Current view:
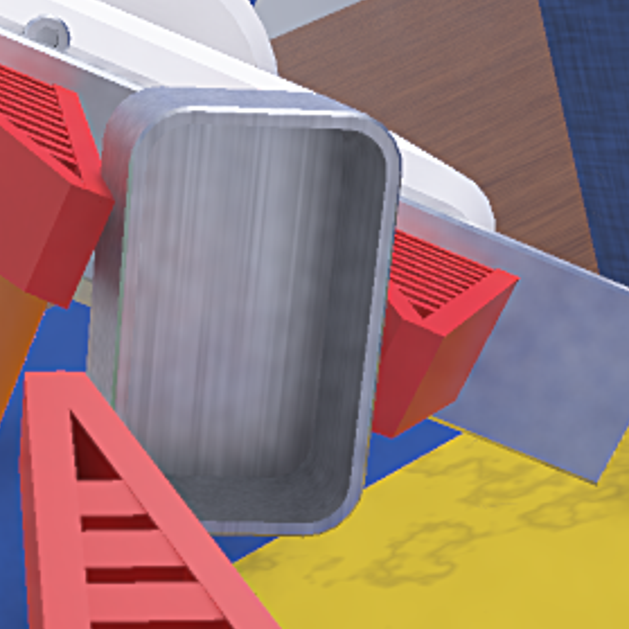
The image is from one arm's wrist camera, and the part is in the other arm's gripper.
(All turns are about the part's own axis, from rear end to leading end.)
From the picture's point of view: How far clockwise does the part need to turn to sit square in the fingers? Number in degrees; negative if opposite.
20

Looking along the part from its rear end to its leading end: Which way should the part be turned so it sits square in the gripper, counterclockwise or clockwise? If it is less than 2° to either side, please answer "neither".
counterclockwise

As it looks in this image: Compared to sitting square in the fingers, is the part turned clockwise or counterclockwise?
counterclockwise

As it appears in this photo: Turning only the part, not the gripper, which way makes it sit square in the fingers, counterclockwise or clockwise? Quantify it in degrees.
clockwise, 20°
